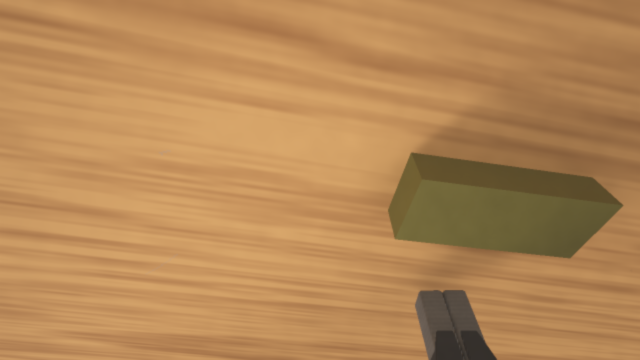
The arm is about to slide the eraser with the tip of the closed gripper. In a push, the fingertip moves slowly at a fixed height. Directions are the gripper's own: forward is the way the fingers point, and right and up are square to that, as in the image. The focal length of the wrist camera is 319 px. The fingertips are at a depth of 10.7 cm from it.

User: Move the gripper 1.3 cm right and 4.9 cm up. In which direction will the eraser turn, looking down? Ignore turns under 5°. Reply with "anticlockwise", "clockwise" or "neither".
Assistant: anticlockwise
